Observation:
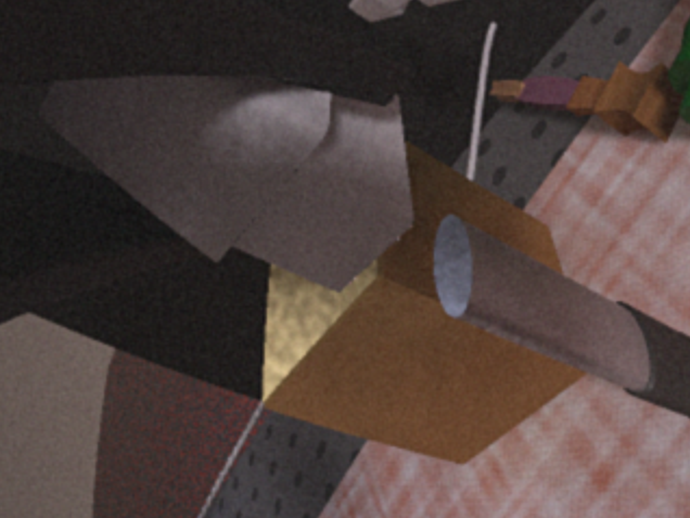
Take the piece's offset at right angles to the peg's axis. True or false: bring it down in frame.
True

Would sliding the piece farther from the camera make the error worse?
Yes

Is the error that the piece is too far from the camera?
Yes

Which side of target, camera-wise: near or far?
Far.

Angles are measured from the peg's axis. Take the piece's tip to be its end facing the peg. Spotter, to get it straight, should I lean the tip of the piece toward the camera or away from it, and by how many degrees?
Toward the camera, 5°

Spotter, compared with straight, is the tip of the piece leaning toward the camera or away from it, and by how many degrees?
Away from the camera, 5°

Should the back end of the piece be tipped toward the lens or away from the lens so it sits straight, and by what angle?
Away from the lens, 5°
